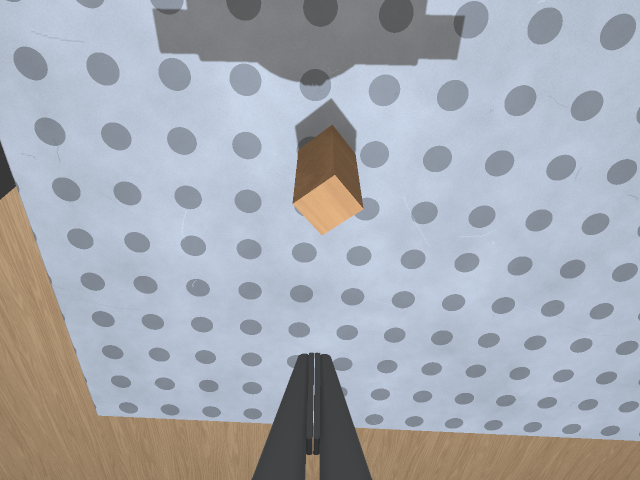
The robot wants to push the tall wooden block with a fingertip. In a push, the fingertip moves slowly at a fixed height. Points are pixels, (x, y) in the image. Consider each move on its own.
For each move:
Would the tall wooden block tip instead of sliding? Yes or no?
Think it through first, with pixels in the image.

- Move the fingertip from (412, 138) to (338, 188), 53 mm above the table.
Center of mass: (327, 176)
The push is 53 mm up, and the edge of the base is 13 mm past the center of mass.
Tipping takes table friction over about 0.2, and most tables have more.
Answer: Yes

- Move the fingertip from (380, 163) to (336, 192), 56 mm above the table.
Center of mass: (327, 176)
The push is 56 mm up, and the edge of the base is 13 mm past the center of mass.
Tipping takes table friction over about 0.2, and most tables have more.
Answer: Yes
